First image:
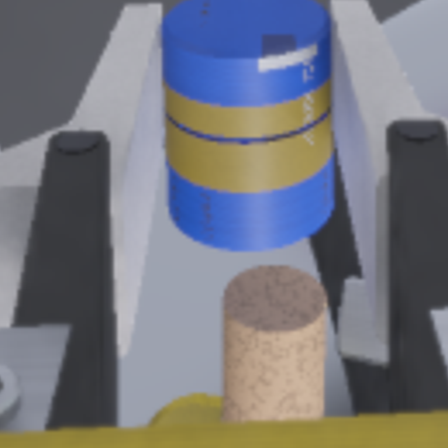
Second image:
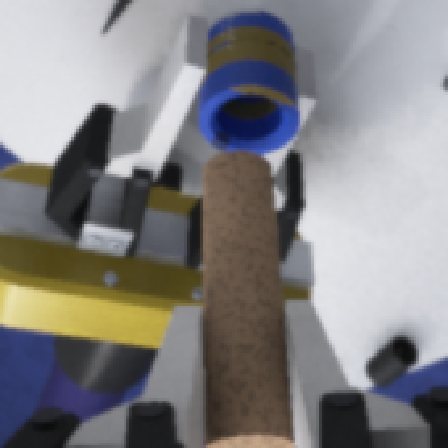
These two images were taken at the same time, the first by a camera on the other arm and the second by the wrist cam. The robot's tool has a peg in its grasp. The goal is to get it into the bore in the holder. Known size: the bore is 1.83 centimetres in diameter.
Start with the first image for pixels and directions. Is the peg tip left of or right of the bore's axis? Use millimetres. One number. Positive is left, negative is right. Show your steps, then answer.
Leading end at (274, 297), bore at (250, 199)
Gap along the axis ≈ 19.1 mm
Pushed straight in, it lands at (272, 196)
Its miss has a component of 22.2 px right
Scale that way ≈ 5.94 px/mm
Offset = 22.2 / 5.94 = 3.7 mm
=> -3.7
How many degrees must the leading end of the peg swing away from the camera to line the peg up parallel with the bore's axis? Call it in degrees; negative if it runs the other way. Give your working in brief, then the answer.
Leading end at (274, 297)
20 mm back along its center line: (272, 399)
If it were straight, that would be at (276, 397)
The difference has a component of 2.4 px toward the camera
At about 4.49 px/mm, that's 2.4 / 4.49 = 0.5 mm
Its tail end leans asin(0.5 / 20) = 1° that way, so its leading end points away from the camera
=> -1
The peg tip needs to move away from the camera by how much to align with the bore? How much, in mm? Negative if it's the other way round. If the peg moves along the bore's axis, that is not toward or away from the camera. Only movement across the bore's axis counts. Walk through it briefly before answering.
The first image: leading end at (274, 297), bore at (250, 199)
The second image: leading end at (237, 172), bore at (249, 122)
Let g be the gap along the axis, d the offset away from the first image's camera, and s the offset to the right in the first image
s ≈ 3.7 mm
In the first image it looks 15.8 mm out along the axis: 0.84 g - 0.54 d + 0.01 s = 15.8
In the second image it looks -3.3 mm across the axis (right is positive): 0.36 d - 0.93 s = -3.3
Solving: g = 19.0 mm, d = 0.4 mm
=> -0.4
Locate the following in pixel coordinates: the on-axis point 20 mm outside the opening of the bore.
(253, 304)
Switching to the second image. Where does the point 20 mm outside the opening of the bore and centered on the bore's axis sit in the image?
(250, 179)
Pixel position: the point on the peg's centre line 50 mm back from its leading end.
(245, 359)
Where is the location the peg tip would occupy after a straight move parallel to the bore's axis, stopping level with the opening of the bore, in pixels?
(237, 118)
